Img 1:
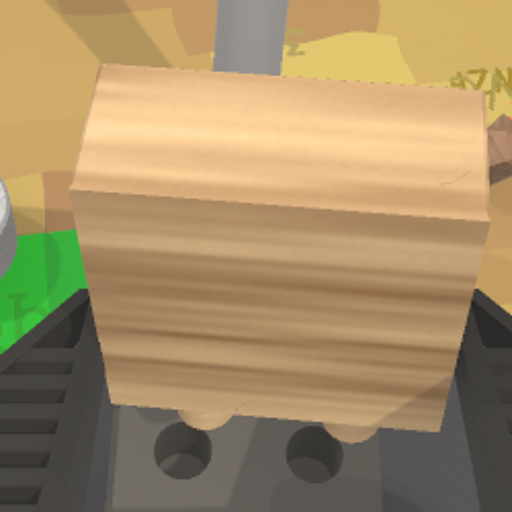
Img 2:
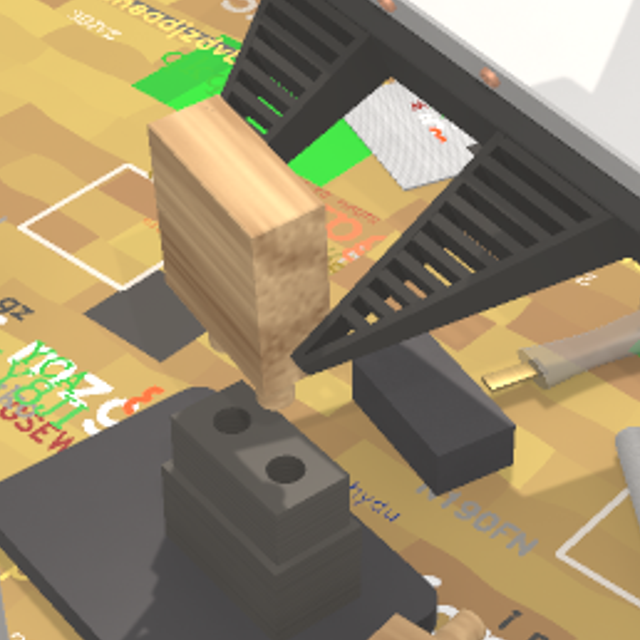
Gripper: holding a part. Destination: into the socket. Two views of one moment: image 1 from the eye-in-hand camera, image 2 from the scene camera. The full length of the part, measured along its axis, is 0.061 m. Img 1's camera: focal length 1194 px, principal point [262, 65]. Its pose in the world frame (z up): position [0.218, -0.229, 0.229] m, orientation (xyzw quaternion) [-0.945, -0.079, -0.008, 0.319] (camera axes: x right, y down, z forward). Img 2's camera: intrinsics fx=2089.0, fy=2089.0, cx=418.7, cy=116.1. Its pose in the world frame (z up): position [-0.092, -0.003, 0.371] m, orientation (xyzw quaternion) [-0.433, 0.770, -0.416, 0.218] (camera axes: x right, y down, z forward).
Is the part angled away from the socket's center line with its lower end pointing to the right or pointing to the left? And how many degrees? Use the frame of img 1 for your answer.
5 deg right

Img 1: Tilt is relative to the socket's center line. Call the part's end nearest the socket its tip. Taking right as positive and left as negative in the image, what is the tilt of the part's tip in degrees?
5°

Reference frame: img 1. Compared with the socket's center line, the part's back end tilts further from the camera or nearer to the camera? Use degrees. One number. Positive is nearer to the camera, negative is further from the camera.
-5

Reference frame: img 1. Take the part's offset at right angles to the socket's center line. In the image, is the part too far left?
No

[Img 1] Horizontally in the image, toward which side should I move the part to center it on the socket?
The left.

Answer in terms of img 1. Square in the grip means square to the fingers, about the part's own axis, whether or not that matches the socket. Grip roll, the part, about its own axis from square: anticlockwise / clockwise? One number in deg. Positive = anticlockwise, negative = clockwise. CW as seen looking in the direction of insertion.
-5

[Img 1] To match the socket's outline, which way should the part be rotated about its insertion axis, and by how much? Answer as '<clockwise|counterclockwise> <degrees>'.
counterclockwise 5

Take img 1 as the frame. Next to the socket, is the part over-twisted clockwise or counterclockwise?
clockwise
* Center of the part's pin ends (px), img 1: [278, 409]
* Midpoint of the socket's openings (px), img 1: [249, 452]
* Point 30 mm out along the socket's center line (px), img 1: [261, 375]
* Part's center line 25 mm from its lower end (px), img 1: [280, 317]
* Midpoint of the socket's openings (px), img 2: [258, 444]
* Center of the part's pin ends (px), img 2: [251, 369]
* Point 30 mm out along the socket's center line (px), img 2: [256, 342]
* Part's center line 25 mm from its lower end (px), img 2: [244, 289]
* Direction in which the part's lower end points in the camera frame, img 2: [0.01, 0.76, 0.65]
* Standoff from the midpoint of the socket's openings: 19.9 mm
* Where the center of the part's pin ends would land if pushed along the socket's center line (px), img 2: [253, 436]
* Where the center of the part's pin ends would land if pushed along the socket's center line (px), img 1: [268, 457]
